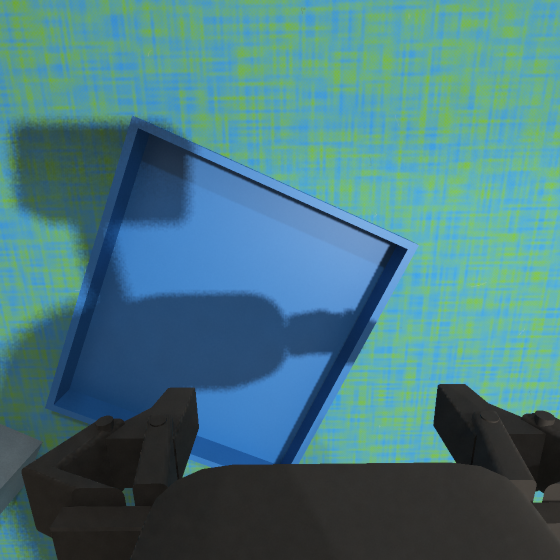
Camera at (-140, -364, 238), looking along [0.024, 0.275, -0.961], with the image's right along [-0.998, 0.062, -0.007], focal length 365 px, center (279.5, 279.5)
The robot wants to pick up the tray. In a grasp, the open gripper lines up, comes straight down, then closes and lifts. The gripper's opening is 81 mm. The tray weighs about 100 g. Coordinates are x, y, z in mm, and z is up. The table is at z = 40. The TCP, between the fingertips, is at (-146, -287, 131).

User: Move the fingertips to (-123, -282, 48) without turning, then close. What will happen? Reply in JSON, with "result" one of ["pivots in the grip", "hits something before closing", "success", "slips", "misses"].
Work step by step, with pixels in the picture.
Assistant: Open fingertips: (191, 329) and (334, 327)
Their height above the table: 8 mm
Way in: a finger hits the tray at (353, 349).
Answer: {"result": "hits something before closing"}

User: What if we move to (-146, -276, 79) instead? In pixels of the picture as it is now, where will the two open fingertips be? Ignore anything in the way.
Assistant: (224, 363) and (391, 360)

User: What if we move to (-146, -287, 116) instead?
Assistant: (206, 386) and (419, 383)
